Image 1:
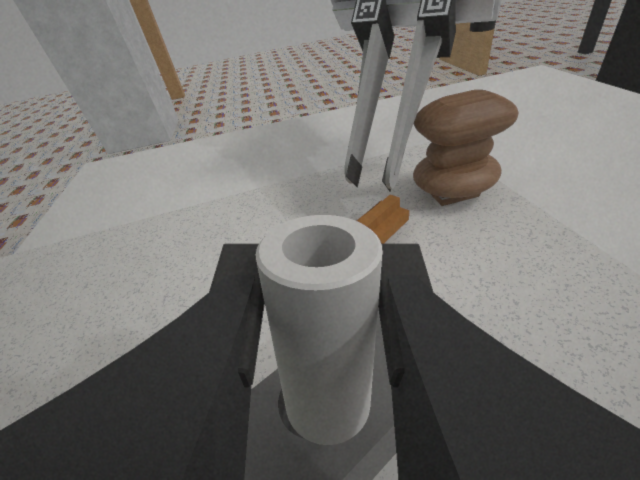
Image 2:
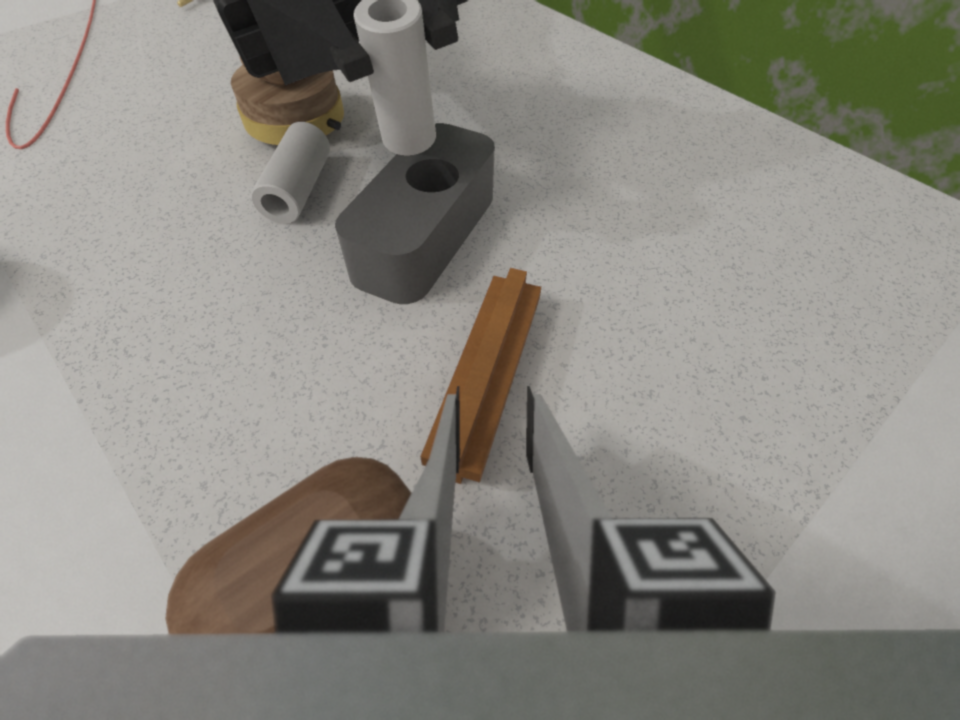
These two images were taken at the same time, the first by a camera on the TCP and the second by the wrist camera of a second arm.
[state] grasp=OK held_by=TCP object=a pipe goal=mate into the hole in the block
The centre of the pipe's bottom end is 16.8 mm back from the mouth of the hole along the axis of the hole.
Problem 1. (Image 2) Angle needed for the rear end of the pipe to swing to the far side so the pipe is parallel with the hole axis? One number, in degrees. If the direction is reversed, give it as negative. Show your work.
If it were straight, the pipe would be seen about 58° from end-on
It's seen about 50° from end-on
Its rear end leans 58 - 50 = 8° to the near side, so its bottom points to the far side
So: 8
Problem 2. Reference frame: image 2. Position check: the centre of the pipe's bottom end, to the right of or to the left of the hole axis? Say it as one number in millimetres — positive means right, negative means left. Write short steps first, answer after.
Bottom at (409, 135), hole at (432, 175)
Gap along the axis ≈ 16.8 mm
Pushed straight in, it lands at (412, 169)
Its miss has a component of 19.1 px left
Scale that way ≈ 2.18 px/mm
Offset = 19.1 / 2.18 = 8.8 mm
So: -8.8
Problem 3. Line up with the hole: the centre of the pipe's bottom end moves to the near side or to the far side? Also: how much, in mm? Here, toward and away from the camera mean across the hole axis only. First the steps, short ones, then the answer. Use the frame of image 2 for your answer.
Image 2: bottom at (409, 135), hole at (432, 175)
Image 1: bottom at (327, 399), hole at (314, 398)
Let g be the gap along the axis, d the offset away from image 2's camera, and s the offset to the right in image 2
s ≈ -8.8 mm
In image 2 it looks 16.6 mm out along the axis: 0.81 g + 0.59 d + 0.01 s = 16.6
In image 1 it looks -1.7 mm out along the axis: 0.42 g - 0.7 d + 0.58 s = -1.7
Solving: g = 16.8 mm, d = 5.2 mm
So: Near side, 5.2 mm
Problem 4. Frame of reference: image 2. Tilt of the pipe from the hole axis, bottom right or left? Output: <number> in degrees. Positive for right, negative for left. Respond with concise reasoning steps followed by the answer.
Bottom at (409, 135)
50 mm back along its center line: (388, 18)
If it were straight, that would be at (395, 7)
The difference has a component of 7.1 px left
At about 2.84 px/mm, that's 7.1 / 2.84 = 2.5 mm
Its rear end leans asin(2.5 / 50) = 3° that way, so its bottom points right
So: 3
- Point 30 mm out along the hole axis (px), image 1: (297, 351)
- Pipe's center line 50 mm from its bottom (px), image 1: (319, 256)
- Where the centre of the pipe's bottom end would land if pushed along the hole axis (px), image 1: (334, 422)
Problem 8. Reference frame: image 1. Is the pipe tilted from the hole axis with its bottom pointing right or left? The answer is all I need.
Left
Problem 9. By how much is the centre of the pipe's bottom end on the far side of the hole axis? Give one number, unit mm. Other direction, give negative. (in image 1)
-9.5
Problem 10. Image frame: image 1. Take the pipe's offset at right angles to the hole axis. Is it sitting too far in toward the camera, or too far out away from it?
Too far in toward the camera
